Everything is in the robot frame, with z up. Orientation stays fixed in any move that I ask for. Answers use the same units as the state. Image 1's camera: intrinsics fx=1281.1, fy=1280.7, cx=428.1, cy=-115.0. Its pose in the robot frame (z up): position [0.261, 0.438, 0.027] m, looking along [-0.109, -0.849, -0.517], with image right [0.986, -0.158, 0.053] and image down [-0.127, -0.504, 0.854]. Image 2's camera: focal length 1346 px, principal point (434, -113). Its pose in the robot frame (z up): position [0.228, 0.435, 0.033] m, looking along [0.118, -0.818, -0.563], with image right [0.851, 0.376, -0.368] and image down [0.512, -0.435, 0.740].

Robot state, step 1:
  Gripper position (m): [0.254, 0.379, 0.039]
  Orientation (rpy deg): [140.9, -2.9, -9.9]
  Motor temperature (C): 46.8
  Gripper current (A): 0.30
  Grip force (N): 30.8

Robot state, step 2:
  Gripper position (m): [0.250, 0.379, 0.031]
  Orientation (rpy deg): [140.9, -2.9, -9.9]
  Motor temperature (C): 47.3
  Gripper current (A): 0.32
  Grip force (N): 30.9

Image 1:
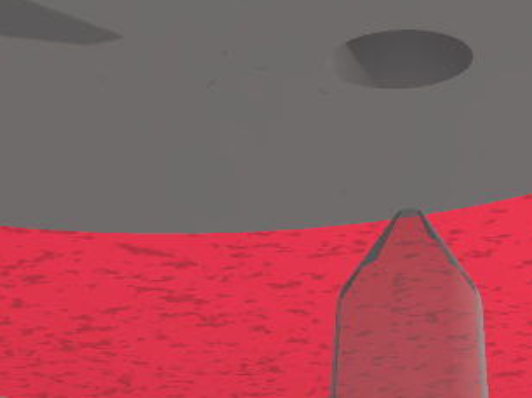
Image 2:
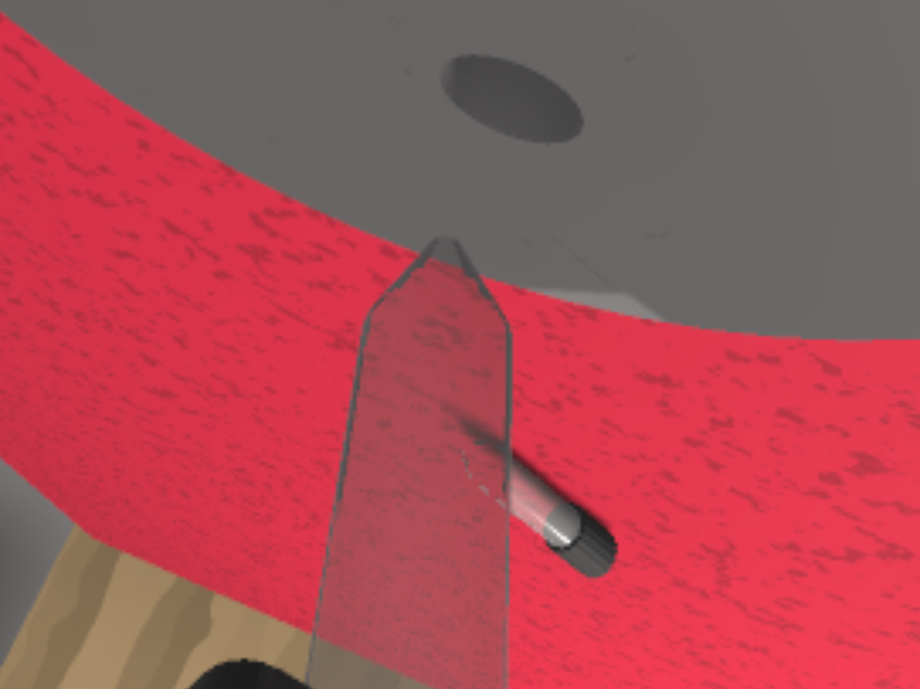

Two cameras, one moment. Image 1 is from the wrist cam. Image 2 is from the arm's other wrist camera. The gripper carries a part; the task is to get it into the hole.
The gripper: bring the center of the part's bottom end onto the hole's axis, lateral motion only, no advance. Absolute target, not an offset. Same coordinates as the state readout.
[0.250, 0.380, 0.031]
